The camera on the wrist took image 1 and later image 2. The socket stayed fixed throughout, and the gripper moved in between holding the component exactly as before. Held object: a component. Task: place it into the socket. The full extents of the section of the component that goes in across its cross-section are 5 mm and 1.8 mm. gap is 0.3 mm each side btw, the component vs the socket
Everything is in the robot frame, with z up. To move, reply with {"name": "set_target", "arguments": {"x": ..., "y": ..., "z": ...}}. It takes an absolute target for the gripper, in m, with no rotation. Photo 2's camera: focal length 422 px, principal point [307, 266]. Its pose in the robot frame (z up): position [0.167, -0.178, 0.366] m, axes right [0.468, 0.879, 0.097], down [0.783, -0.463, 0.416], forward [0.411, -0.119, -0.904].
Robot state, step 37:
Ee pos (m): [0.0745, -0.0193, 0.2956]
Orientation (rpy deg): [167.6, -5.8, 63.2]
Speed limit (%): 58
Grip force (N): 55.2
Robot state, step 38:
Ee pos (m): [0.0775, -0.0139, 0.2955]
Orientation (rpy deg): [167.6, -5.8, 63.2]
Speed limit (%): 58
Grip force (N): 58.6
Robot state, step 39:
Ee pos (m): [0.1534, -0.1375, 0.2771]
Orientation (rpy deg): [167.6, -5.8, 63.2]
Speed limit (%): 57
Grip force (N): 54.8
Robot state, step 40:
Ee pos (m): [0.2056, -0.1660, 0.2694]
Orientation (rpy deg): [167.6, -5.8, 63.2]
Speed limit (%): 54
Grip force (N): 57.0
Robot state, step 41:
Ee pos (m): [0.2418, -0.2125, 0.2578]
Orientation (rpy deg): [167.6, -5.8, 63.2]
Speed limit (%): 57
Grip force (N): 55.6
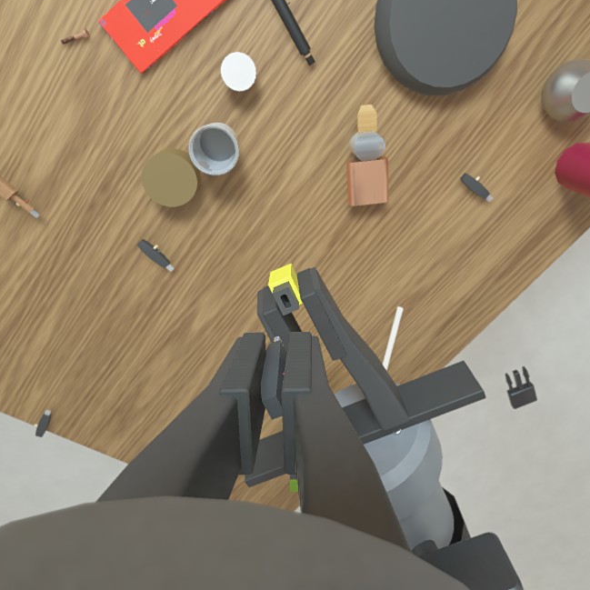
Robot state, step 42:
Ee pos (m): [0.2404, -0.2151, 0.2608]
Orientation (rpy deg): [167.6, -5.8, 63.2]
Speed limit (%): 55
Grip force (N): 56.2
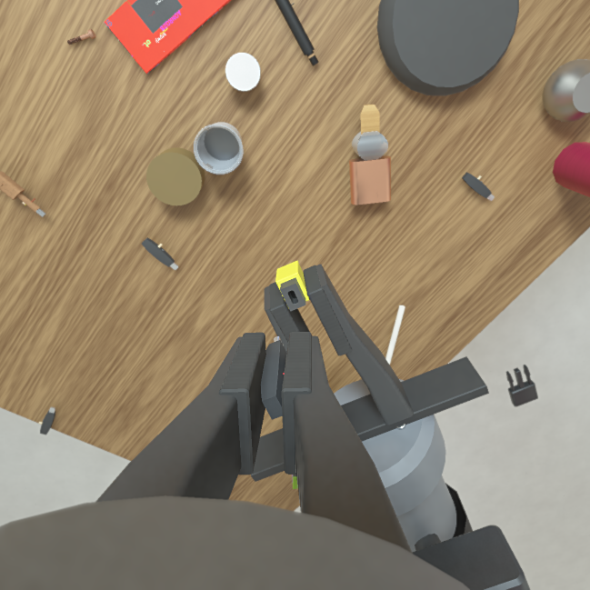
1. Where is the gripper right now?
[0.2404, -0.2151, 0.2608]
